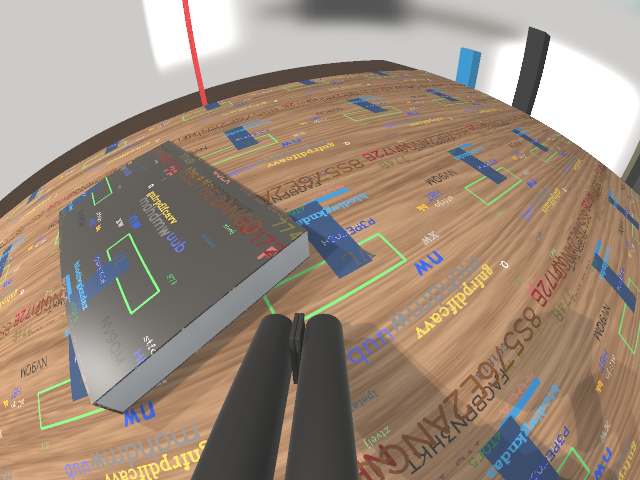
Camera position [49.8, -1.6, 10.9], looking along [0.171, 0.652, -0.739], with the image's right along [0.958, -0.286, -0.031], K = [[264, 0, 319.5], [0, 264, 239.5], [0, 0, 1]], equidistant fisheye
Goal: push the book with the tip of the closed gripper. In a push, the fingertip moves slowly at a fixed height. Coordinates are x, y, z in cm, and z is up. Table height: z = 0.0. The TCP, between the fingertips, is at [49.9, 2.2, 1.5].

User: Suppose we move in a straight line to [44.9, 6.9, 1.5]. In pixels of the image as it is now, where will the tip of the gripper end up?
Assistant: [180, 269]

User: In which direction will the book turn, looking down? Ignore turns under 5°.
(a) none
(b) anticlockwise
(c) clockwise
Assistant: a
